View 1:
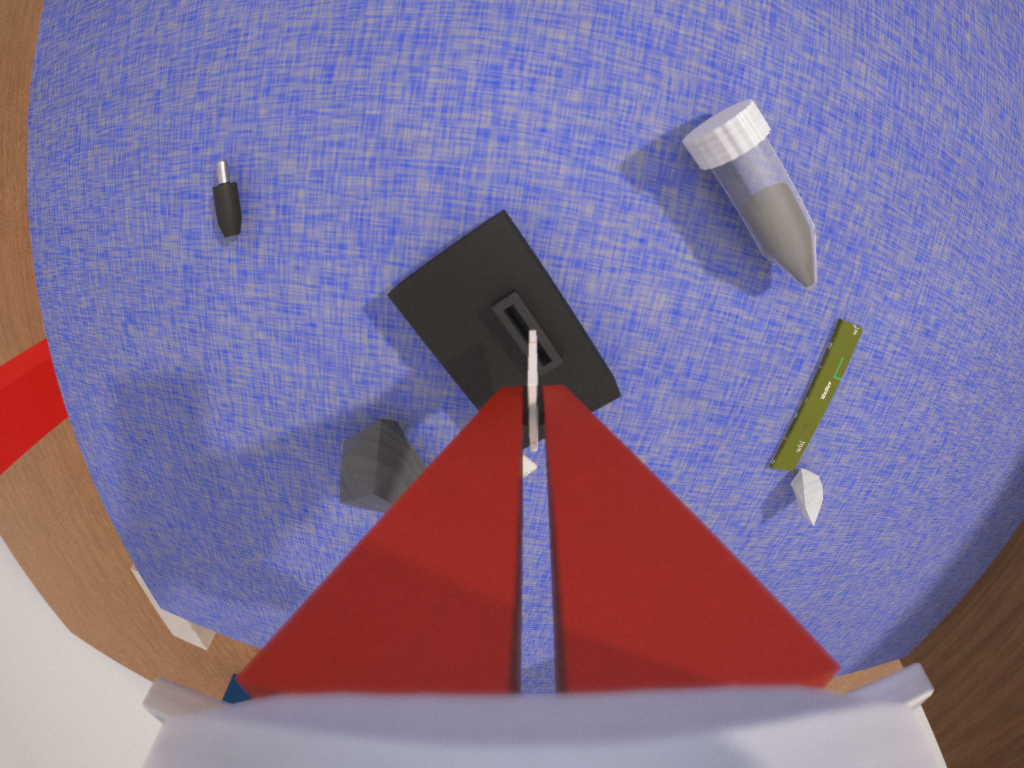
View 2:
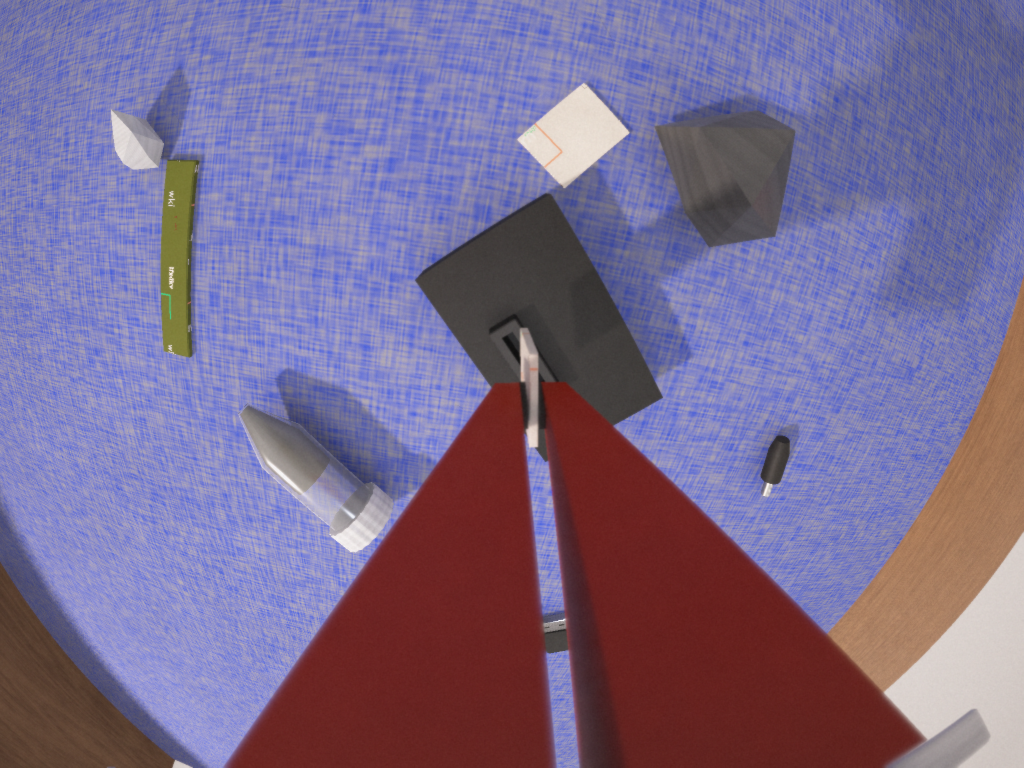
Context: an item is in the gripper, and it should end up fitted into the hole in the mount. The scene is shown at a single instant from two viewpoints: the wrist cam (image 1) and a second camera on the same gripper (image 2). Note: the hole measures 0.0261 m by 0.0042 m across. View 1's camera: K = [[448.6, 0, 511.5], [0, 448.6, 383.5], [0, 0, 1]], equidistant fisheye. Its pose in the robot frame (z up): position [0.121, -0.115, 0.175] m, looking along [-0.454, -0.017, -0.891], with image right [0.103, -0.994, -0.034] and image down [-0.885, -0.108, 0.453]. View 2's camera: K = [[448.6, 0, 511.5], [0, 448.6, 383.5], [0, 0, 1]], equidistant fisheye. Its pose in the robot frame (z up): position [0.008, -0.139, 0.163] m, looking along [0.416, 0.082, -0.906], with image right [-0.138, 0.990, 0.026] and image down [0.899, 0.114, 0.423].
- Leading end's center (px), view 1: (533, 361)
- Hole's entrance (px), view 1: (528, 336)
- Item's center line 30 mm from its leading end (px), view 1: (532, 415)
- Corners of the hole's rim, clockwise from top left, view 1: (503, 310), (512, 304), (552, 361), (542, 366)
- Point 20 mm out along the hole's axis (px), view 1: (528, 358)
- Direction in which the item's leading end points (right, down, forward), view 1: [0.05, -0.56, 0.83]
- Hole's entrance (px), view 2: (527, 365)
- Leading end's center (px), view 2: (524, 366)
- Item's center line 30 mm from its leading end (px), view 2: (533, 399)
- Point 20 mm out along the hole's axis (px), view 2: (531, 392)
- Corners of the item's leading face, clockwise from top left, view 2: (520, 327), (527, 327), (527, 402), (521, 402)
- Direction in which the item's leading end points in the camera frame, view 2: [-0.05, -0.31, 0.95]
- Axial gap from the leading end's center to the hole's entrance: 12 mm
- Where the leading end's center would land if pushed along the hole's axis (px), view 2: (522, 352)
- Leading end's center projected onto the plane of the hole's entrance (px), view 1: (533, 348)

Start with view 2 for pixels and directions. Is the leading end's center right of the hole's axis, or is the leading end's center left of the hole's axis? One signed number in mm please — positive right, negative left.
-1

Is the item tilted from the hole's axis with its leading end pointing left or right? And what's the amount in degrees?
Left, 2°

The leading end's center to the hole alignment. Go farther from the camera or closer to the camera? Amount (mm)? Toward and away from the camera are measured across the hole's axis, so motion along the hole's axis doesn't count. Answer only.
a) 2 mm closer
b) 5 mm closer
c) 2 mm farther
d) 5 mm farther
d

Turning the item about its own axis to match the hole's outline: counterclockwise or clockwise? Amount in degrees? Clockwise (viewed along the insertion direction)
Counterclockwise, 31°

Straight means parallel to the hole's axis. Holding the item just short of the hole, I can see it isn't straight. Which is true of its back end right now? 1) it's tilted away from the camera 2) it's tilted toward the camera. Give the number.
2

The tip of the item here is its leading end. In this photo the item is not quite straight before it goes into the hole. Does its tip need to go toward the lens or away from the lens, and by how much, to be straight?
Toward the lens, 7°

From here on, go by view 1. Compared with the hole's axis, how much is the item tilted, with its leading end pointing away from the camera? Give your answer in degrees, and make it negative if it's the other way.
-7
